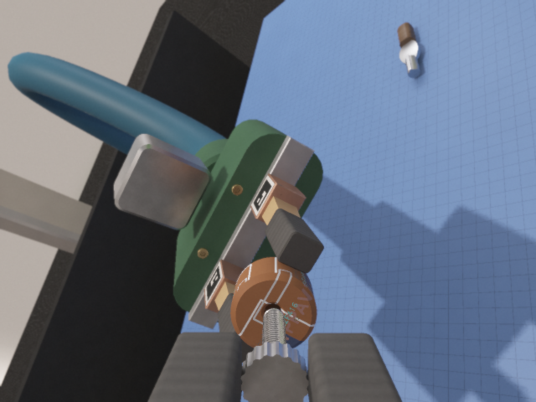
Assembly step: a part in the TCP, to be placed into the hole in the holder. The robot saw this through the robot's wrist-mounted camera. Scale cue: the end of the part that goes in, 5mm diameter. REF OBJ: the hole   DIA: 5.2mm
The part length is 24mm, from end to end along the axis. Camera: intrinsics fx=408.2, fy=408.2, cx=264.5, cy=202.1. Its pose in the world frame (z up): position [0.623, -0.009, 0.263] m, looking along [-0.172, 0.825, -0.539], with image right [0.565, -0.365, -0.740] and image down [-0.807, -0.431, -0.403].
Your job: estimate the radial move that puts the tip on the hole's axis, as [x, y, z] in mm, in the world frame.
[-10.8, -3.3, -6.3]
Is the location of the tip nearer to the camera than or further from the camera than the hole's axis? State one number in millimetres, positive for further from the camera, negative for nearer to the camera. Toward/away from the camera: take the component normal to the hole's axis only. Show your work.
Tip at (273, 317), hole at (272, 312)
Gap along the axis ≈ 28.5 mm
Pushed straight in, it lands at (273, 272)
Its miss has a component of 40.1 px nearer to the camera
Scale that way ≈ 3.1 px/mm
Offset = 40.1 / 3.1 = 12.9 mm
Answer: -12.9
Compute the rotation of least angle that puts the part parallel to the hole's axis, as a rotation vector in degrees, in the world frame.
[-1, 0, 1]
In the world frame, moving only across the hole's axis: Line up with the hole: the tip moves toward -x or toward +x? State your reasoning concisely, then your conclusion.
Move to the right ≈ -0.3 mm, along [0.57, -0.38, -0.73]
Move further from the camera ≈ 12.9 mm, along [-0.82, -0.26, -0.50]
x: -0.3 × 0.57 + 12.9 × -0.82 = -10.7 mm
Answer: -x
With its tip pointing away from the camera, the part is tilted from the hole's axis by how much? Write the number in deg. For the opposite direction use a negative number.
-1
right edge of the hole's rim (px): (281, 312)
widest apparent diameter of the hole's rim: 17 px
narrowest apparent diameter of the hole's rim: 16 px
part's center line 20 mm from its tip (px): (274, 371)
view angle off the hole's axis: 26°
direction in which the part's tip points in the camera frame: [0.02, -0.21, 0.98]
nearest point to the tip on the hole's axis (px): (272, 368)
